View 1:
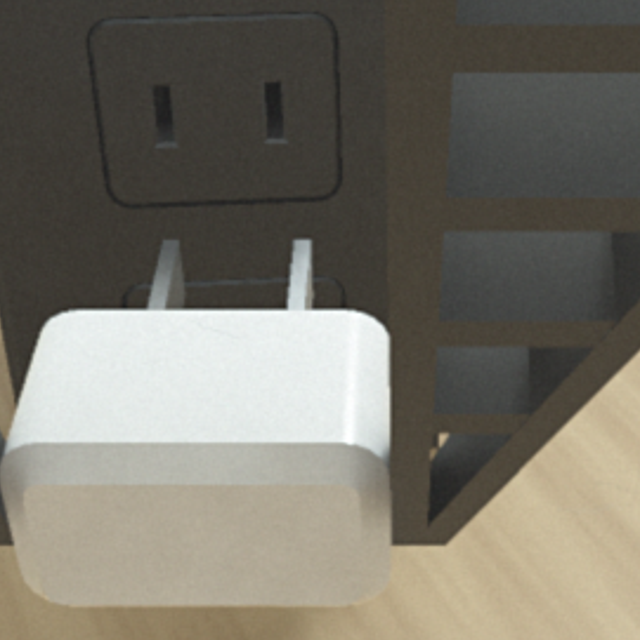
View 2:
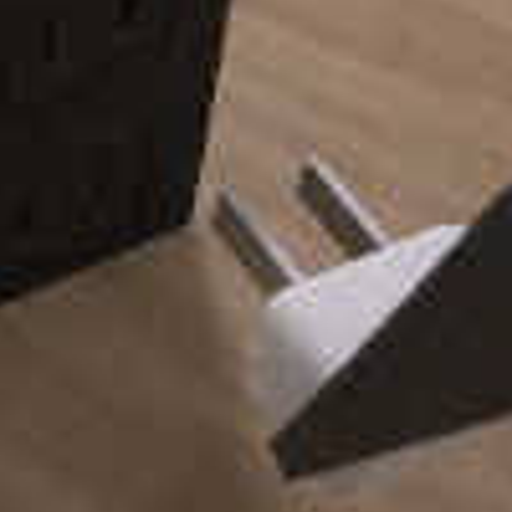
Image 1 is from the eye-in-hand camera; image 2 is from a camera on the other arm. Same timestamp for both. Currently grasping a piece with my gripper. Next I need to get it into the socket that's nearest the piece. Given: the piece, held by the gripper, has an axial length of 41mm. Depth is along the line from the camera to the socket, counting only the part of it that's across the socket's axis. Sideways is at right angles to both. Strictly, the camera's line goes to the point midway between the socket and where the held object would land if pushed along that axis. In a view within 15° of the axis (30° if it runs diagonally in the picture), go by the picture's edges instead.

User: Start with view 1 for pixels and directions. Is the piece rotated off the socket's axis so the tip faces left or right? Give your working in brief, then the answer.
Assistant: Tip at [239, 266]
30 mm back along its center line: [210, 457]
If it were straight, that would be at [240, 432]
The difference has a component of 28.8 px left
At about 12.15 px/mm, that's 28.8 / 12.15 = 2.4 mm
Its back end leans asin(2.4 / 30) = 5° that way, so its tip points right
=> Right
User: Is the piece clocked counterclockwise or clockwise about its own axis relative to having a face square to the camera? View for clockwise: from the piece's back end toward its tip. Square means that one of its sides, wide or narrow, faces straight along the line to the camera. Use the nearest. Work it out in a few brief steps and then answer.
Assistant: Across its tip, its midline runs from [167, 266] to [311, 266]
Square to the camera, that would run from [167, 254] to [310, 278]
So it's rolled about 11° counterclockwise
=> Counterclockwise
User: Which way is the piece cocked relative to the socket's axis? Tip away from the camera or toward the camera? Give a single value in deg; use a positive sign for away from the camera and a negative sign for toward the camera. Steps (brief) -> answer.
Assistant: Tip at [239, 266]
30 mm back along its center line: [210, 457]
If it were straight, that would be at [240, 432]
The difference has a component of 26.4 px away from the camera
At about 10.05 px/mm, that's 26.4 / 10.05 = 2.6 mm
Its back end leans asin(2.6 / 30) = 5° that way, so its tip points toward the camera
=> -5
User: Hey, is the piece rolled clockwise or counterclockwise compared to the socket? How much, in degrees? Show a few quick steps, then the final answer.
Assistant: Across its tip, its midline runs from [167, 266] to [311, 266]
Matched to the socket, that would run from [167, 266] to [311, 266]
So it's rolled about 0°
=> 0 degrees
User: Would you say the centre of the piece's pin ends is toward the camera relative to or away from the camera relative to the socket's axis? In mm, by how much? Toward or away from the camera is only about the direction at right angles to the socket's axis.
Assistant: Away, 2.4 mm
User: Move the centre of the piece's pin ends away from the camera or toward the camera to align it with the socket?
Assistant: Toward
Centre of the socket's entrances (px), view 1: [219, 113]
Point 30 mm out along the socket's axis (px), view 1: [216, 227]
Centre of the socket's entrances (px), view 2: [90, 28]
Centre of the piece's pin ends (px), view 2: [262, 188]
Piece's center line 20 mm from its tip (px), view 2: [354, 300]
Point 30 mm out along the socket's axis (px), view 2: [233, 161]
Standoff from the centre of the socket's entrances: 33.6 mm
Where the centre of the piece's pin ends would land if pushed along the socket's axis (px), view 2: [101, 38]
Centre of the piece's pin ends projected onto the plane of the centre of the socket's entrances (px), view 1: [238, 134]
